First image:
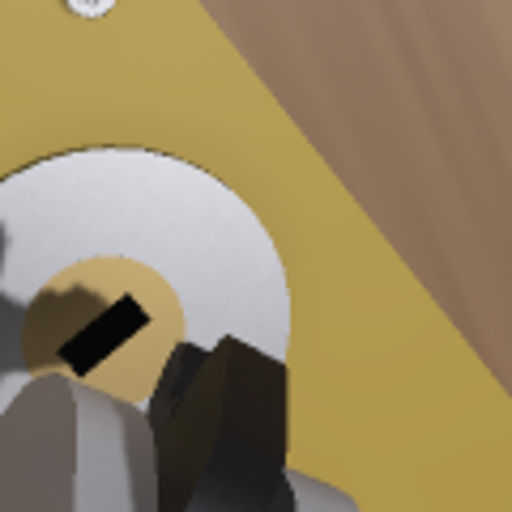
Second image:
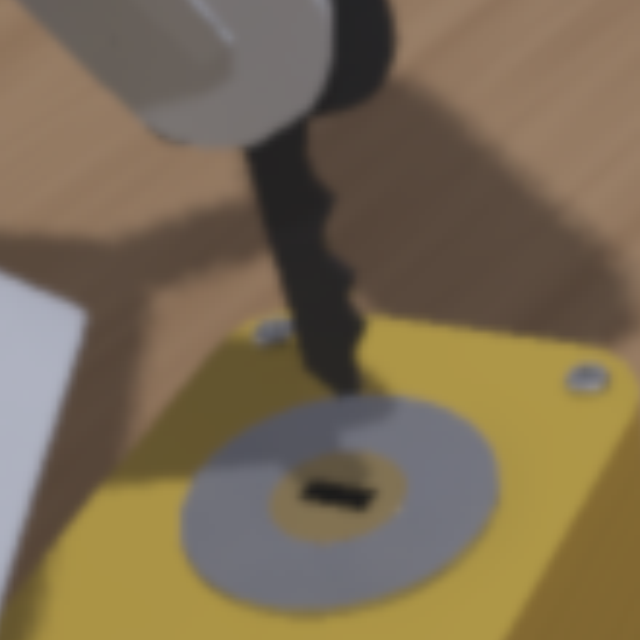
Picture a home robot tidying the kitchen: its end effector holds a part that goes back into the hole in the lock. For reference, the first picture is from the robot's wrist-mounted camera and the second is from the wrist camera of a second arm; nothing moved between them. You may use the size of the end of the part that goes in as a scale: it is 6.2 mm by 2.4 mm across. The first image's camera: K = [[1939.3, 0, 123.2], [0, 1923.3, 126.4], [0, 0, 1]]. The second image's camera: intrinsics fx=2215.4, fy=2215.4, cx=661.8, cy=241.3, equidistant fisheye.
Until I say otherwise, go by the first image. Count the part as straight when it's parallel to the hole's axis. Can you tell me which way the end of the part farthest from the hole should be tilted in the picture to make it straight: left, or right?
Right
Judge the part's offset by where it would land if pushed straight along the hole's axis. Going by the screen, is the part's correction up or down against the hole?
The correction is down on the screen.
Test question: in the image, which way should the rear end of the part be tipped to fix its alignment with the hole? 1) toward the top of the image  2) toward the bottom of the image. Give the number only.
2
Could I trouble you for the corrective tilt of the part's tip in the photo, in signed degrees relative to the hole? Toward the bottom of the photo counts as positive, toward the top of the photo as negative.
-3°
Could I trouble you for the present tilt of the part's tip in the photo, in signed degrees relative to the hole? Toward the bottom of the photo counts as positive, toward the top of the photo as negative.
+3°
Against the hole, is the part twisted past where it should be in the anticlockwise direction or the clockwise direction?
anticlockwise
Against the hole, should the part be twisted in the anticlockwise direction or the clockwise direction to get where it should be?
clockwise
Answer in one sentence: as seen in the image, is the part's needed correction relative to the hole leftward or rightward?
Its needed correction is leftward.
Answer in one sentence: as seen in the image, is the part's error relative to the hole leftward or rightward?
Its error is rightward.
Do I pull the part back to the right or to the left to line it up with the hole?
left
